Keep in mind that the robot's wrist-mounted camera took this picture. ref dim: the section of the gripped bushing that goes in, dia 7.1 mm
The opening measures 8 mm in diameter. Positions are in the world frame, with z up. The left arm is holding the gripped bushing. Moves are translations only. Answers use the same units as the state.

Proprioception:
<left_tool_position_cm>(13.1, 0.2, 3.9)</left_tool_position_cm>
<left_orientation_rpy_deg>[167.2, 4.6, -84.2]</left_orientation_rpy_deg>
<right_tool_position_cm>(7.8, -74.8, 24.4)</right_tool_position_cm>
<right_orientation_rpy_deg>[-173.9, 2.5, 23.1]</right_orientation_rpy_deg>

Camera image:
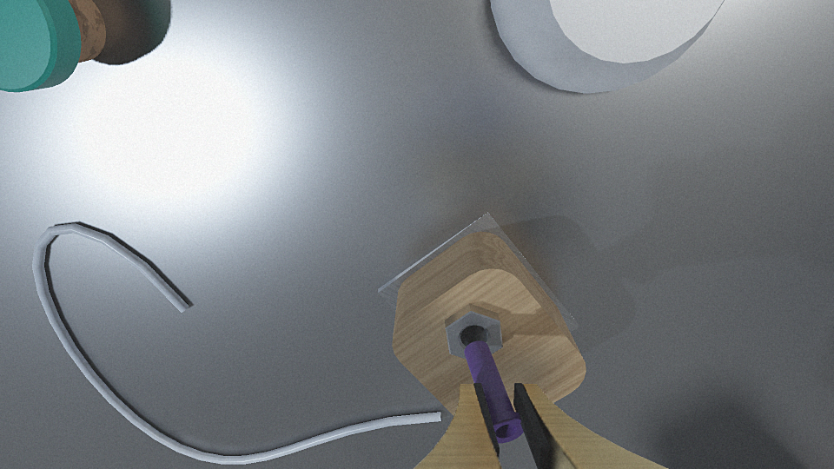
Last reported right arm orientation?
[-173.9, 2.5, 23.1]

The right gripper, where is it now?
(7.8, -74.8, 24.4)
